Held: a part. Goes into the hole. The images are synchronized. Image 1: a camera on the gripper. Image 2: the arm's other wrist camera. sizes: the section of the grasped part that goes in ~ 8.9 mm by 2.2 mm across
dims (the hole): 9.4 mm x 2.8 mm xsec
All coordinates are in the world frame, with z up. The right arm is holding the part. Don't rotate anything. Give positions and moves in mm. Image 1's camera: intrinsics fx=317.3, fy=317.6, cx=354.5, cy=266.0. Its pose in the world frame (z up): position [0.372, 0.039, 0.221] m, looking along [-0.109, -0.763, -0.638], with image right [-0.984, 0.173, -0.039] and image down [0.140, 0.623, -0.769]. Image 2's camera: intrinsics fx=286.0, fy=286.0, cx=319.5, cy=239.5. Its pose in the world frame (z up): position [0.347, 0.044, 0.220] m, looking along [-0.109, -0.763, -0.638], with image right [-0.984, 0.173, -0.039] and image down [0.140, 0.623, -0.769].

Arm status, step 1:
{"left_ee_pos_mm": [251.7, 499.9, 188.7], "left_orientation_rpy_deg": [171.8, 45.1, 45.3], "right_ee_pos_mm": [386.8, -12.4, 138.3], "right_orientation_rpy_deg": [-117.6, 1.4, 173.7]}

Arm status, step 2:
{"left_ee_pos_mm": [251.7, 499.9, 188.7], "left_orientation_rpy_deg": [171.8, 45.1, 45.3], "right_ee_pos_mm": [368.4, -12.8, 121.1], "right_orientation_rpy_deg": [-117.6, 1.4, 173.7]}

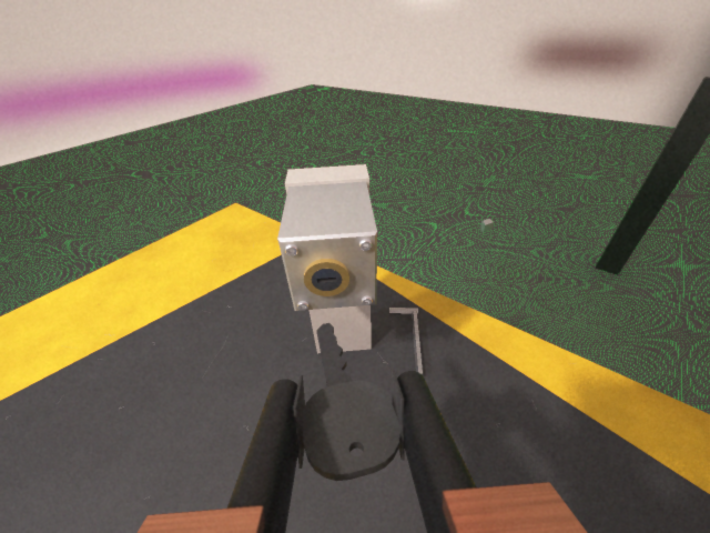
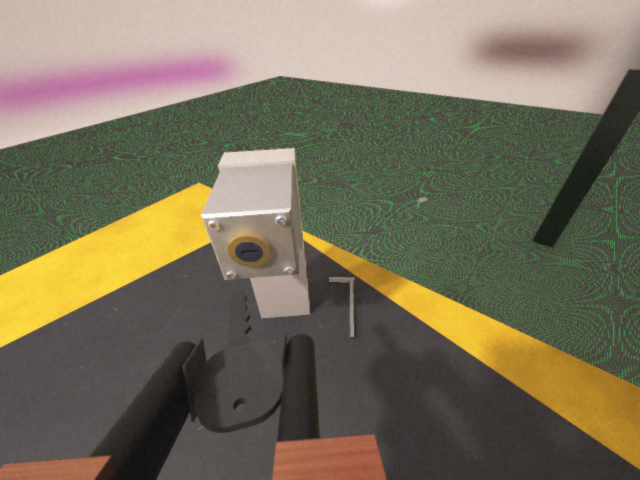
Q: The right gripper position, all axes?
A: [368.4, -12.8, 121.1]
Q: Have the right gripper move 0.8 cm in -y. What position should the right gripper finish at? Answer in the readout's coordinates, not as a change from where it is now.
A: [368.4, -20.8, 121.1]
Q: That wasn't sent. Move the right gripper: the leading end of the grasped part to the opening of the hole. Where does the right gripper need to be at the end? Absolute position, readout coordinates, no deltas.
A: [365.3, -41.6, 120.3]
